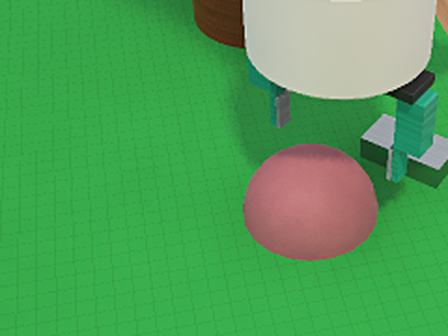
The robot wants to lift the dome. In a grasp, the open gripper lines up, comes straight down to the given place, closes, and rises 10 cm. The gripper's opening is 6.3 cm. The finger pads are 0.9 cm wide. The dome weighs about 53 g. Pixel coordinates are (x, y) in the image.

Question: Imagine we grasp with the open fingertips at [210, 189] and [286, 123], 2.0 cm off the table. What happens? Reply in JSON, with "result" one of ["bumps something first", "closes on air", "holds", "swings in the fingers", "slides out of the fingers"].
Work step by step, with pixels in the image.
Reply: Way in: clear.
Between the pads: nothing. They close 0.5 cm to the side of it.
Answer: {"result": "closes on air"}
